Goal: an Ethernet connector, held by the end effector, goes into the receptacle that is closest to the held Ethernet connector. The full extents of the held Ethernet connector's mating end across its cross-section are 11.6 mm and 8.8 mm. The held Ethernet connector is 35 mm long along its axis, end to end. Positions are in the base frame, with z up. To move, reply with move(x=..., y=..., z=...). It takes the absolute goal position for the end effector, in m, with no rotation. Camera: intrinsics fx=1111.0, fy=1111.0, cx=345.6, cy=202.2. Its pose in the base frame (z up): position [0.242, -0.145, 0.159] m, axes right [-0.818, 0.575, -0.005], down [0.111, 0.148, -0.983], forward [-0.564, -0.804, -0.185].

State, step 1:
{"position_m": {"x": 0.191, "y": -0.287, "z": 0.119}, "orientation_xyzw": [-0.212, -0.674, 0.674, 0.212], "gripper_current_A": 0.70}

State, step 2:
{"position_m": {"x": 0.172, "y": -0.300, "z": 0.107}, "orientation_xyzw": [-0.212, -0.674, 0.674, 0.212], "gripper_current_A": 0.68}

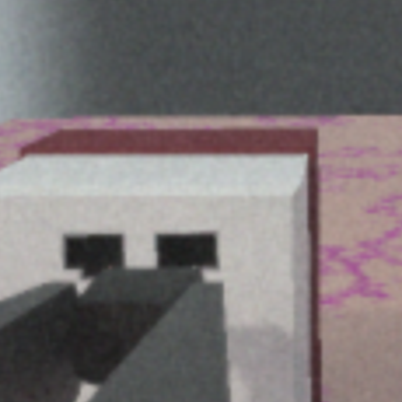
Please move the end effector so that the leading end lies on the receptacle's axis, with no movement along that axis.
move(x=0.172, y=-0.300, z=0.107)
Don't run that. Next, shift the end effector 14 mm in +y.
move(x=0.172, y=-0.286, z=0.107)
